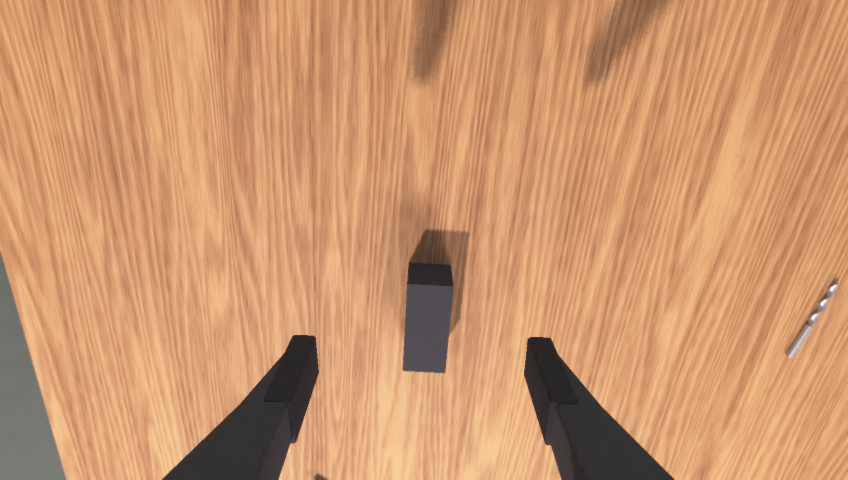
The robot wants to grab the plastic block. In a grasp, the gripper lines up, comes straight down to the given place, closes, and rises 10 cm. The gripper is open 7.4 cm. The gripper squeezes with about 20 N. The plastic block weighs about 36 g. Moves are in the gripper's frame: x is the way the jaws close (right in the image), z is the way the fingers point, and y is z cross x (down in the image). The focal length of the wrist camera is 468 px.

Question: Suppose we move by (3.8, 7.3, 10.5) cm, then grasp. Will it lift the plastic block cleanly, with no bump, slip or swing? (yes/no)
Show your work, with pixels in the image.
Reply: Open fingertips: (423, 351) and (542, 352)
Their height above the table: 0.9 cm
Way in: a finger hits the plastic block at (422, 359).
Answer: no

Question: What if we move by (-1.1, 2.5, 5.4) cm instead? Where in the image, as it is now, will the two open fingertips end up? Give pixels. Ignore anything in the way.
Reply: (322, 330) and (475, 331)

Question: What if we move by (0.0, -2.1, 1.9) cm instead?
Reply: (323, 279) and (520, 281)

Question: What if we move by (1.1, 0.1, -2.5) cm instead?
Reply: (335, 406) and (576, 408)

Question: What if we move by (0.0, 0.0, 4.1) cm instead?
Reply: (337, 298) and (506, 299)

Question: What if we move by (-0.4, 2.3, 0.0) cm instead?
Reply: (312, 406) and (509, 408)

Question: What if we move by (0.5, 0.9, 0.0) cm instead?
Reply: (332, 375) and (536, 377)

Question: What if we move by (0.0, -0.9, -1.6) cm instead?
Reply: (304, 360) and (538, 362)

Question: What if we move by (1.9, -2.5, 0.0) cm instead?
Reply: (368, 293) and (588, 295)
